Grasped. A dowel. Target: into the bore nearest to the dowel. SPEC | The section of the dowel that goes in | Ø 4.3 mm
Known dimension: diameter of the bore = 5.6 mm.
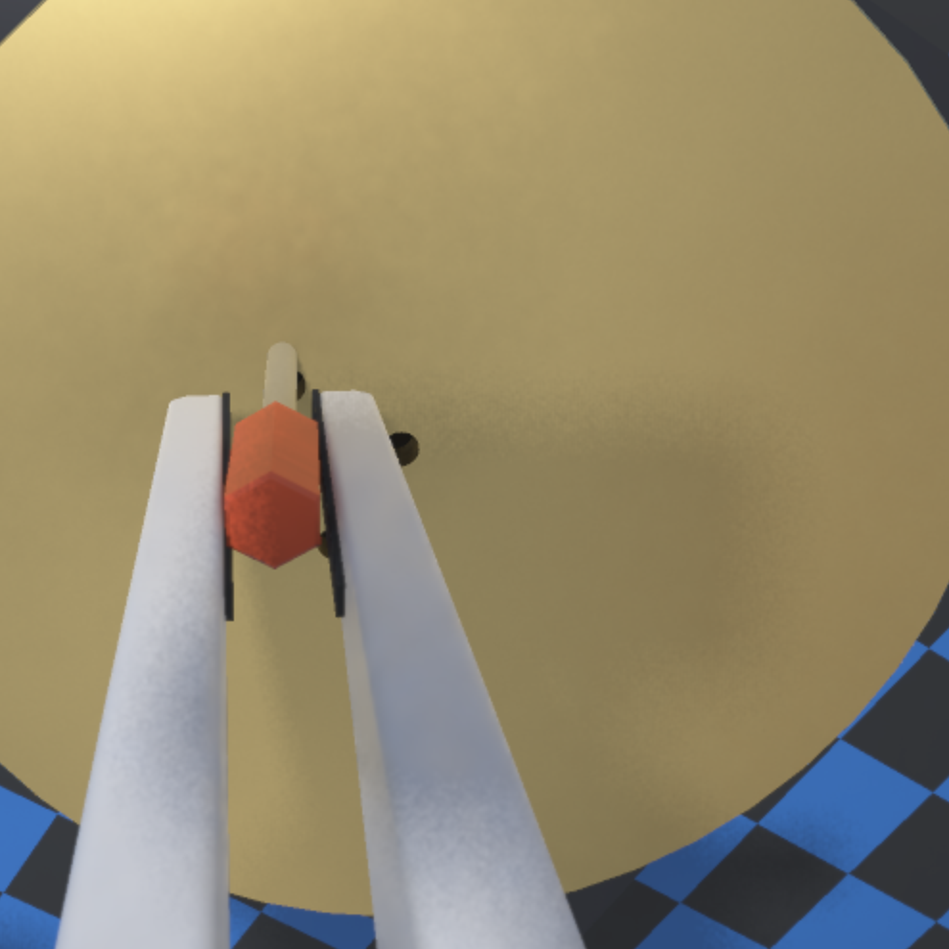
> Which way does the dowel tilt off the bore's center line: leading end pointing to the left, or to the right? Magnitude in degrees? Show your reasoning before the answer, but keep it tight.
Leading end at (282, 356)
50 mm back along its center line: (273, 508)
If it were straight, that would be at (293, 508)
The difference has a component of 19.5 px to the left
At about 9.81 px/mm, that's 19.5 / 9.81 = 2.0 mm
Its rear end leans asin(2.0 / 50) = 2° that way, so its leading end points to the right
Answer: 2 degrees right

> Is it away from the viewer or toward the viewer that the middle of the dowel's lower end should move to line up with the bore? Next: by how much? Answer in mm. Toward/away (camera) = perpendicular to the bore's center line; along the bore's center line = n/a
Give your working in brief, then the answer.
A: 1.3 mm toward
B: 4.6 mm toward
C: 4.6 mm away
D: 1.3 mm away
Leading end at (282, 356), bore at (286, 386)
Gap along the axis ≈ 0.2 mm
Pushed straight in, it lands at (282, 356)
Its miss has a component of 30.2 px toward the viewer
Scale that way ≈ 6.53 px/mm
Offset = 30.2 / 6.53 = 4.6 mm
Answer: C
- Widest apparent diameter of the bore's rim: 39 px
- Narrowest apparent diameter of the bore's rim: 36 px
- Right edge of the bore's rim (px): (305, 384)
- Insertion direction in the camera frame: [0.01, -0.36, 0.93]
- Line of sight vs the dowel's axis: 18 degrees
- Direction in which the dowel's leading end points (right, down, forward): [0.05, -0.36, 0.93]
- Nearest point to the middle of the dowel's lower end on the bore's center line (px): (286, 386)
